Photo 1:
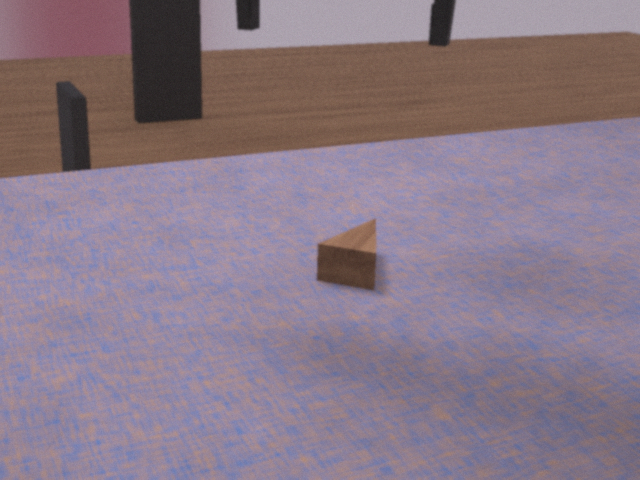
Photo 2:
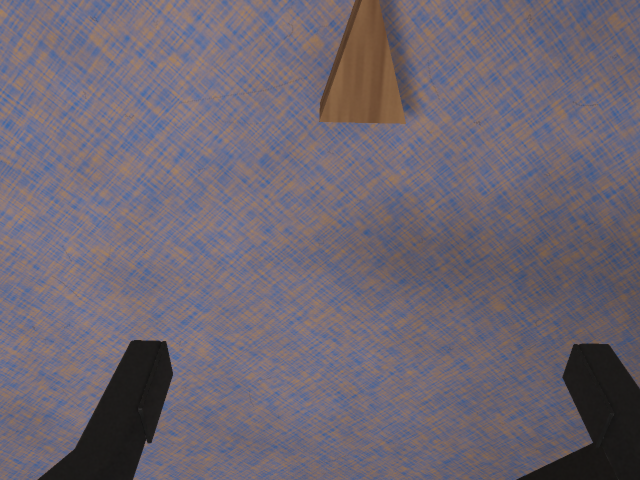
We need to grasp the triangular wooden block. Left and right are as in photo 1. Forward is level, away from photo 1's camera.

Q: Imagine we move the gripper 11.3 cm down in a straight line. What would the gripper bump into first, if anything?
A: Nothing
